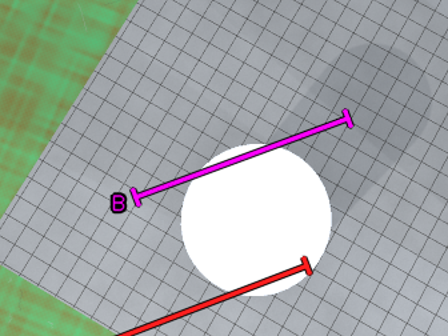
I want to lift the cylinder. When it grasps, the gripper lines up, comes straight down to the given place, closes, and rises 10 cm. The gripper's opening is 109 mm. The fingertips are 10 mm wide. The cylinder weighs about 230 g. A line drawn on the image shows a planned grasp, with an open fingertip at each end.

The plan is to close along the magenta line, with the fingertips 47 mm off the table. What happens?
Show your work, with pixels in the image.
Open fingertips: [135, 197] and [347, 118]
Way in: clear.
The fingers overlap it by 49 mm from their tips.
They meet a corner or a slope.
That's too steep for friction to hold.
Answer: It slips out as the fingers close.
